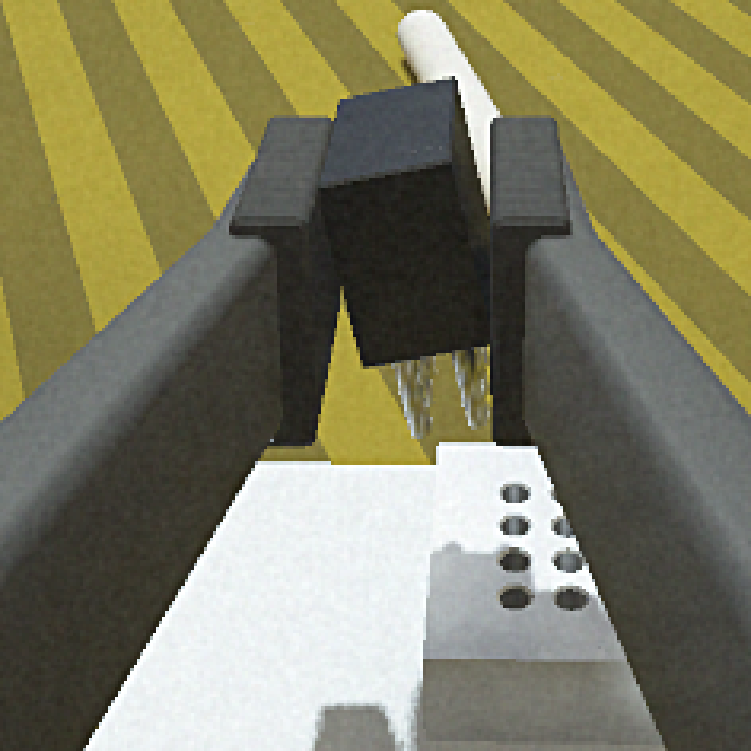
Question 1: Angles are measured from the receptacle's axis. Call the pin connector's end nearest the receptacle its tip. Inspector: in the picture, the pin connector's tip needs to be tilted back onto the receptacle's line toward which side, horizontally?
Left

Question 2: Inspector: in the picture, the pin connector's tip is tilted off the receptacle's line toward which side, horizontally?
Right

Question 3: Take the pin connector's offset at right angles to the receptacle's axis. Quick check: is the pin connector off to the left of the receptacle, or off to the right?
It's off to the left.

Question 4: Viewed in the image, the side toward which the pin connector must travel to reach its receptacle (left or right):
Right

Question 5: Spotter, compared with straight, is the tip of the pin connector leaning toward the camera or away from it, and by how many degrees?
Toward the camera, 4°

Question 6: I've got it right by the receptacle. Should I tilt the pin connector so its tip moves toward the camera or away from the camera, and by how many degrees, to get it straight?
Tip away from the camera, 4°

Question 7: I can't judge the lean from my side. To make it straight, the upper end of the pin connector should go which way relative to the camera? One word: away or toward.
toward
